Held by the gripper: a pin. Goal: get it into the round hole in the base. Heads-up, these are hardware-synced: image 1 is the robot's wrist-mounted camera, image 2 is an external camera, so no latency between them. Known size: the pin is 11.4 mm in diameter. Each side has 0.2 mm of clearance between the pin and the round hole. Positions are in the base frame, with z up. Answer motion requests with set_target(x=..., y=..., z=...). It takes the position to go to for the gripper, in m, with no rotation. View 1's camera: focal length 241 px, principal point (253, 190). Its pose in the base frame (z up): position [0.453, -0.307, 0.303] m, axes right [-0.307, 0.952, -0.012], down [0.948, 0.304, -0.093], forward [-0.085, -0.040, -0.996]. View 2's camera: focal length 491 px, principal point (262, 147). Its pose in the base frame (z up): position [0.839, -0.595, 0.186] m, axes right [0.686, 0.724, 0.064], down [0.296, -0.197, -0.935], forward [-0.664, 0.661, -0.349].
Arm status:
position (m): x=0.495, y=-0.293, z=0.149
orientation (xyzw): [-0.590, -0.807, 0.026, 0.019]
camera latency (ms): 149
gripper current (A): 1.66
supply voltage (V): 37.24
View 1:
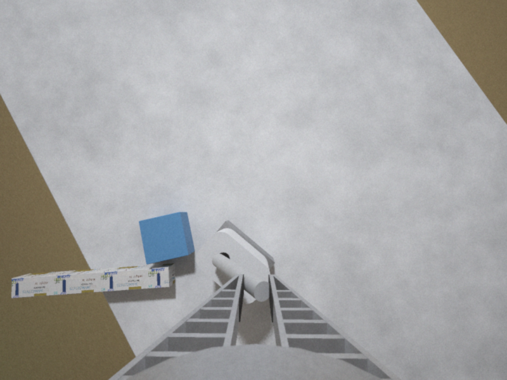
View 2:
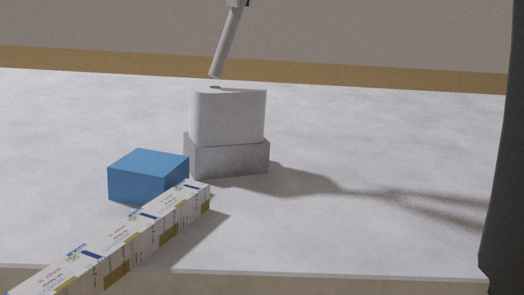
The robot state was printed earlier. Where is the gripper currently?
x=0.495, y=-0.293, z=0.149
